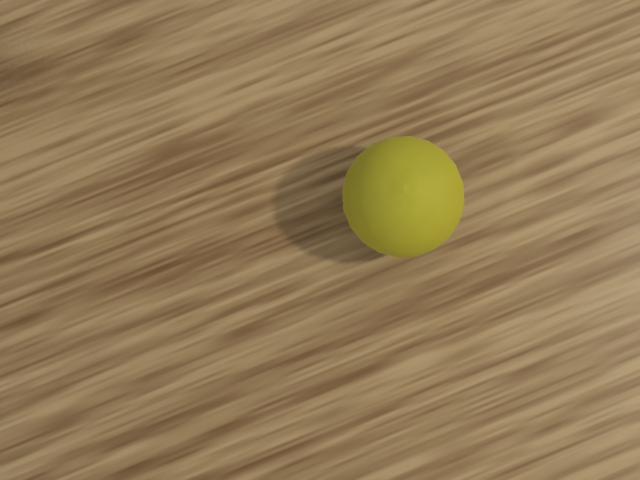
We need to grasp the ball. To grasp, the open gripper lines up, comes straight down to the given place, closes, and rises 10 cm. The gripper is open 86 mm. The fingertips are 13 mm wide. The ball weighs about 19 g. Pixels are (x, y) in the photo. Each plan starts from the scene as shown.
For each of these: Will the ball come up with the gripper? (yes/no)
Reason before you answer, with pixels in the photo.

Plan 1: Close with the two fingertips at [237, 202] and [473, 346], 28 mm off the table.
Way in: clear.
Between the pads: nothing. They close 6 mm to the side of it.
Answer: no

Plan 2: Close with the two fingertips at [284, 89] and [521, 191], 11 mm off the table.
Way in: clear.
The fingers overlap it by 24 mm from their tips.
They meet a corner or a slope.
That's too steep for friction to hold.
Answer: no

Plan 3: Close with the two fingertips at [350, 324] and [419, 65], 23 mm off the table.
Way in: clear.
The fingers overlap it by 16 mm from their tips.
Width at the pads: 37 mm
Once gripped, the pads press on it about 10° from head-on.
Weight: about 19 g
Center of mass: [402, 196], 6 mm horizontally from the middle of where it's gripped
The pads can hold that.
Answer: yes
